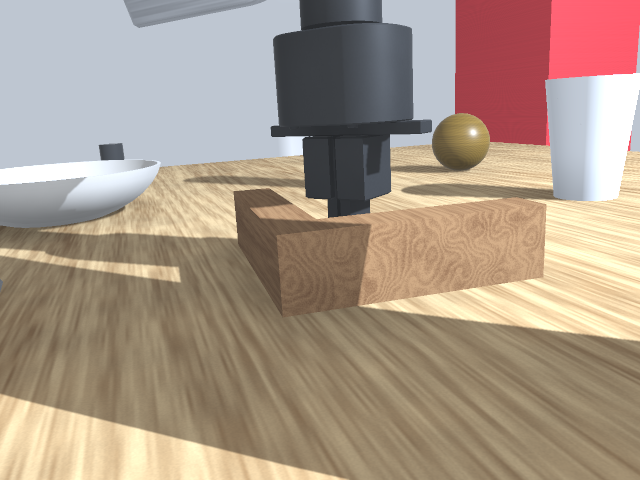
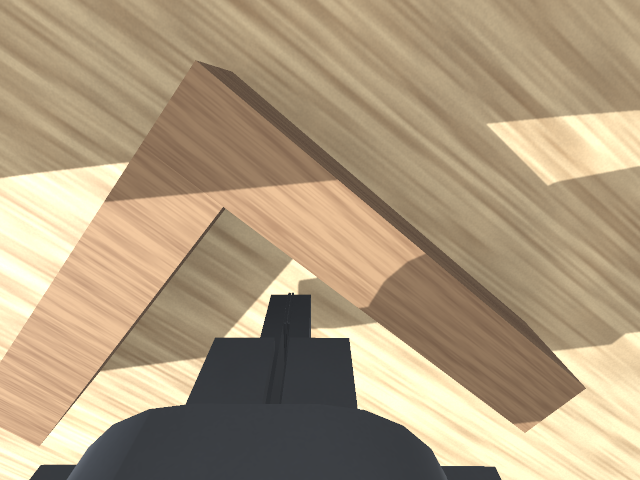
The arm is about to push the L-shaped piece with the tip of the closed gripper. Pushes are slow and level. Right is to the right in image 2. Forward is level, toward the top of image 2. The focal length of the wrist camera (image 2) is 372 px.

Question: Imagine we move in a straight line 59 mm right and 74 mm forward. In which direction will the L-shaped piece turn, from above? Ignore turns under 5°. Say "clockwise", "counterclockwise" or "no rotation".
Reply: counterclockwise

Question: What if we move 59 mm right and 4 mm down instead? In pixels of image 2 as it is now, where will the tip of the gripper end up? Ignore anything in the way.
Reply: [453, 312]

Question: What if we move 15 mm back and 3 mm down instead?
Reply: [293, 346]
